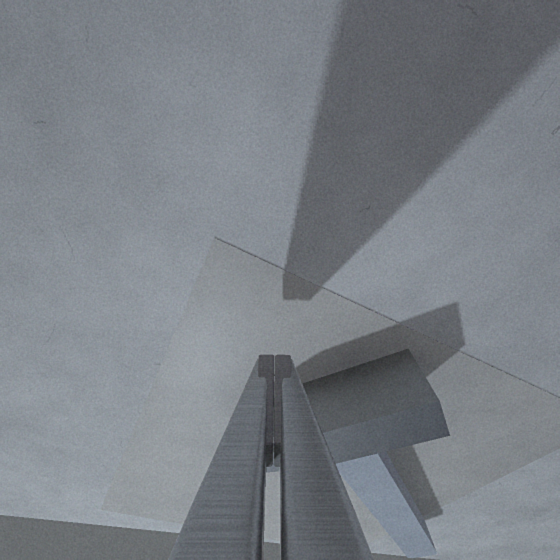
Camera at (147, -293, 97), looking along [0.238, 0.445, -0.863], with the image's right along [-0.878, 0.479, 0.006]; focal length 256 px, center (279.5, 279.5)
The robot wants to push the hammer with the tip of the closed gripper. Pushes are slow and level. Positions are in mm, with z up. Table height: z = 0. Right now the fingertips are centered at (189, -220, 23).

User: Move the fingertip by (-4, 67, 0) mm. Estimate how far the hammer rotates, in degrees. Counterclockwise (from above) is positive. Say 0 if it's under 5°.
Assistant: 0

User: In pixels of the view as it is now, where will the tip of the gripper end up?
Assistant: (344, 440)
